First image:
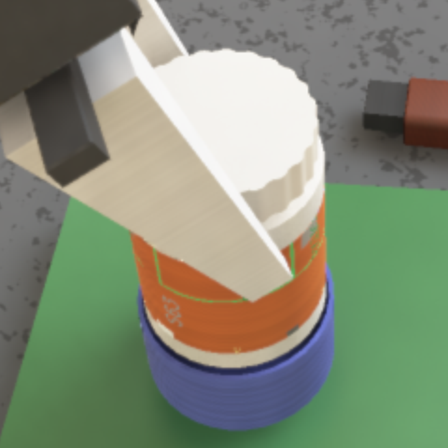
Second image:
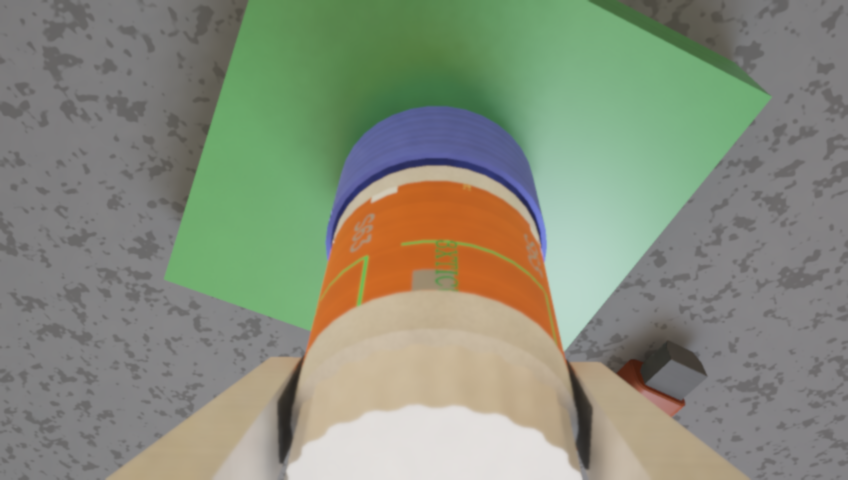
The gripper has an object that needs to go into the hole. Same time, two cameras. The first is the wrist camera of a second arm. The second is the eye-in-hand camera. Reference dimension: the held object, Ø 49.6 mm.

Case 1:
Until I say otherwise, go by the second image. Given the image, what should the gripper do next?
It's lined up and straight, so push it straight in.
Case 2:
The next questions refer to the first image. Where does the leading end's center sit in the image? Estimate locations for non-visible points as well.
[235, 291]
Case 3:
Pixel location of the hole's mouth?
[235, 292]
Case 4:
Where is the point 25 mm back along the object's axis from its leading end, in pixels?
[229, 235]
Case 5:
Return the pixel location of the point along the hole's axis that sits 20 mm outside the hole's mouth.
[230, 248]
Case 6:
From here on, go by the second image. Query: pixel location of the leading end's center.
[436, 252]
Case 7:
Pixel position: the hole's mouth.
[435, 252]
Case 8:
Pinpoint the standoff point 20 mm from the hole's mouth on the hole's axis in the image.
[435, 305]
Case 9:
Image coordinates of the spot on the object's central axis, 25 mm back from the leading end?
[435, 320]
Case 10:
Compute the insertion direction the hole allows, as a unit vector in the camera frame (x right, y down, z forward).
[0.02, -0.56, 0.83]
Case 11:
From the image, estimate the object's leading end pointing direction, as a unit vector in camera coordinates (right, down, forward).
[0.02, -0.56, 0.83]
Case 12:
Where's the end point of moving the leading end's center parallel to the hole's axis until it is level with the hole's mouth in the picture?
[436, 252]
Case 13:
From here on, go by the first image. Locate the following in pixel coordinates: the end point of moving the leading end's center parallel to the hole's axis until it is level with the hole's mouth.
[235, 292]
